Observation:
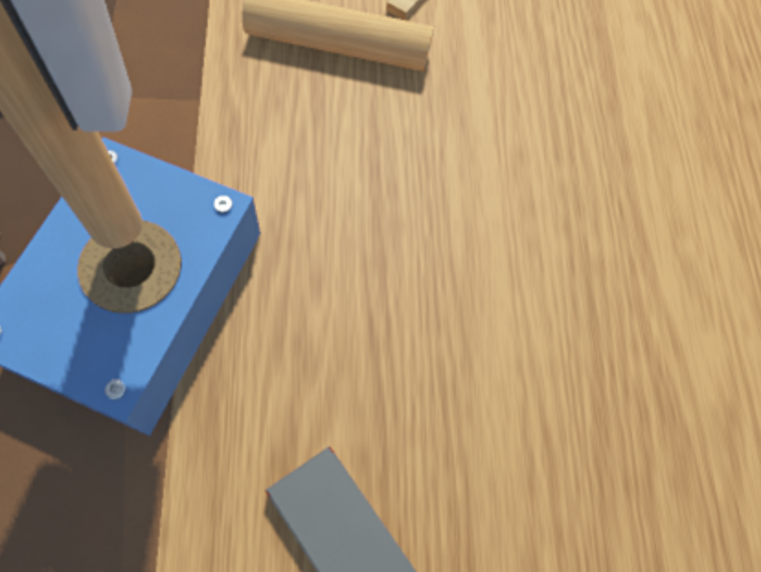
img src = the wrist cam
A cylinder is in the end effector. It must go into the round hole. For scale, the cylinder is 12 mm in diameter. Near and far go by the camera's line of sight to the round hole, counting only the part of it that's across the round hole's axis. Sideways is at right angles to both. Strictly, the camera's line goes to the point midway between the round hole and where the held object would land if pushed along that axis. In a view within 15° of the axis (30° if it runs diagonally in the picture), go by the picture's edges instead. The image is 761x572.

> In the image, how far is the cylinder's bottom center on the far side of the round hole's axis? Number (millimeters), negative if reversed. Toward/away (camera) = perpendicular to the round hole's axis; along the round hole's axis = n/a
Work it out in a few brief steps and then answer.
Bottom at (115, 224), round hole at (129, 264)
Gap along the axis ≈ 9.2 mm
Pushed straight in, it lands at (129, 245)
Its miss has a component of 16.3 px further from the camera
Scale that way ≈ 3.67 px/mm
Offset = 16.3 / 3.67 = 4.4 mm
Final answer: 4.4
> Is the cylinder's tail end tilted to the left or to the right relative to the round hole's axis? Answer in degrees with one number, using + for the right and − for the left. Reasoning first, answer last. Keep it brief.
Bottom at (115, 224)
30 mm back along its center line: (58, 130)
If it were straight, that would be at (52, 131)
The difference has a component of 4.9 px to the right
At about 5.86 px/mm, that's 4.9 / 5.86 = 0.8 mm
Its tail end leans asin(0.8 / 30) = 2° that way, so its bottom points to the left
Final answer: 2
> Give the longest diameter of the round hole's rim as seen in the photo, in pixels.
53 px
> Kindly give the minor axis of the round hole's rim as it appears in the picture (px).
45 px
